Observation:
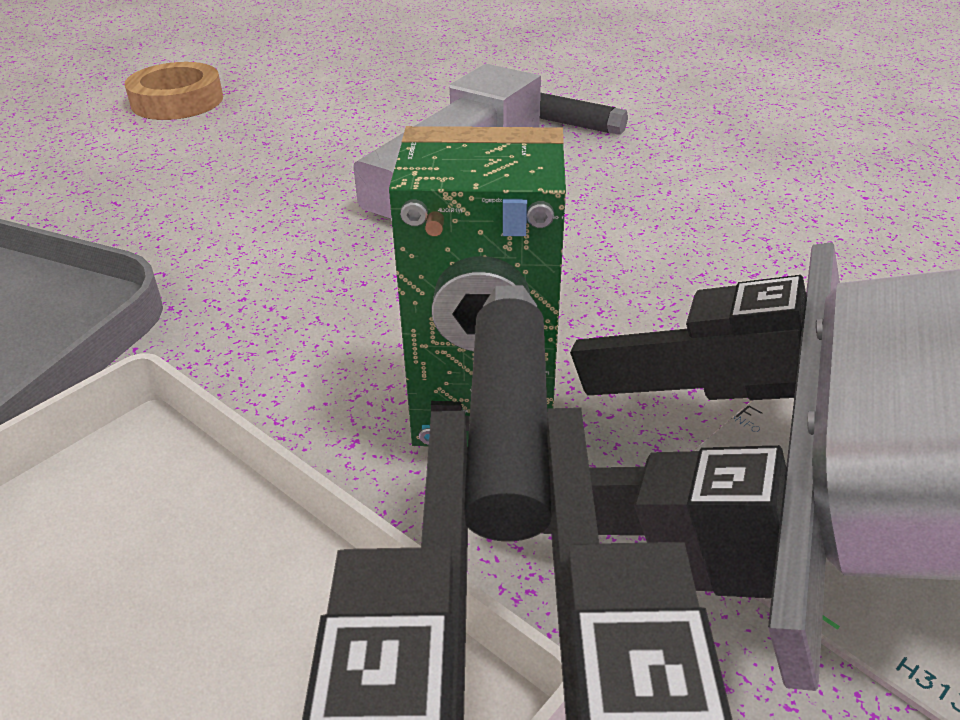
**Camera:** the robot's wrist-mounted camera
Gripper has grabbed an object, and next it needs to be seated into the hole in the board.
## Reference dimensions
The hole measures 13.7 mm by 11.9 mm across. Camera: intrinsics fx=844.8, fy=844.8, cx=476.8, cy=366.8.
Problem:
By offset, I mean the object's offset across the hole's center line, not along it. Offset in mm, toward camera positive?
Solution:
11 mm
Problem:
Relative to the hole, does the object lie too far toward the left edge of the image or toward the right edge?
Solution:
It lies too far toward the right edge.
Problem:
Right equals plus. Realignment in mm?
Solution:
-6 mm
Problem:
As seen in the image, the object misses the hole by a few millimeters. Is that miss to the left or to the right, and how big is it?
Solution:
To the right, 6 mm
